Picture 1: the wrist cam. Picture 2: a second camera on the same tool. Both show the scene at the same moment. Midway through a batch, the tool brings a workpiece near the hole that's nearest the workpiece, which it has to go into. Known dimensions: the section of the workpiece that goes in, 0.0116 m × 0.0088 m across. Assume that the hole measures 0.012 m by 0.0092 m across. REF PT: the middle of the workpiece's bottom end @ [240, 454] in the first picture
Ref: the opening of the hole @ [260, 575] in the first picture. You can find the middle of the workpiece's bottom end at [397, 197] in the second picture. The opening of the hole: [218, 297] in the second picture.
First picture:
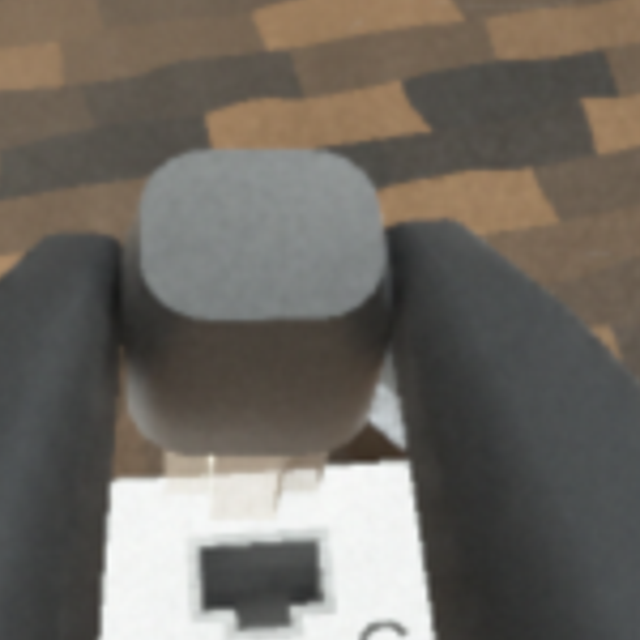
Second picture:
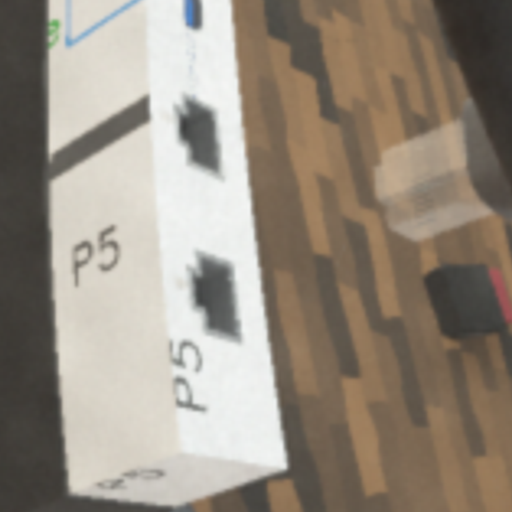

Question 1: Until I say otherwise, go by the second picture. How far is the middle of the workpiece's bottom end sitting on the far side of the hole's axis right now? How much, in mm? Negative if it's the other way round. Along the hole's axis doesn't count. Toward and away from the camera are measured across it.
-2
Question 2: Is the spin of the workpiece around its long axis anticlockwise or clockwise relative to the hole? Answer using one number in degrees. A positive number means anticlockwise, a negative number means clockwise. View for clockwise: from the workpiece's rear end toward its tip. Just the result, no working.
-2
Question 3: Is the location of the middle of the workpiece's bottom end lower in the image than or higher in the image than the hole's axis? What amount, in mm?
Higher, 2 mm
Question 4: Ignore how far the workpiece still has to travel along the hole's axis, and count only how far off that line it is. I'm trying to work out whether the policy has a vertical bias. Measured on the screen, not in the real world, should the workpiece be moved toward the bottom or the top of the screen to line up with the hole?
Bottom
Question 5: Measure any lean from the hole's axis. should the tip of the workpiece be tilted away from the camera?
no
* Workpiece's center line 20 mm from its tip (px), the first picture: [252, 334]
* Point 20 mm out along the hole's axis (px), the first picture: [257, 499]
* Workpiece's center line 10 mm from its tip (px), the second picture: [457, 173]
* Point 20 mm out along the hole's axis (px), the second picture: [318, 251]
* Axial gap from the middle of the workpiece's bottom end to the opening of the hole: 36 mm
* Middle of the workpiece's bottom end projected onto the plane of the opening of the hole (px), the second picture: [205, 286]
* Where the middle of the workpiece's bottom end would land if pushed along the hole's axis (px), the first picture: [250, 602]
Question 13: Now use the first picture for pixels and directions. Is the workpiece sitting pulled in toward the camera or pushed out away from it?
Pulled in toward the camera, 3 mm.
